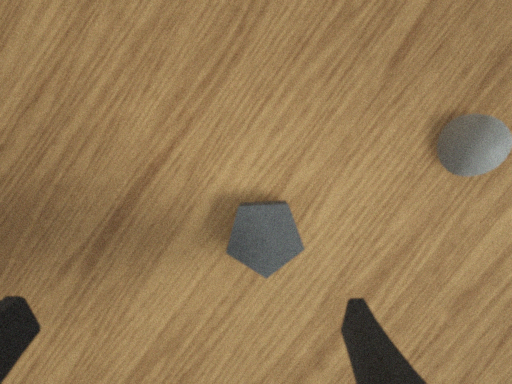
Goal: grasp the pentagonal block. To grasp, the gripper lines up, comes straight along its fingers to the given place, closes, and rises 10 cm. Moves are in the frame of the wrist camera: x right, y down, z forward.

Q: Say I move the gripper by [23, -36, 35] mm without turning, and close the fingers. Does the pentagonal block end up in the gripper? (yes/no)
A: yes
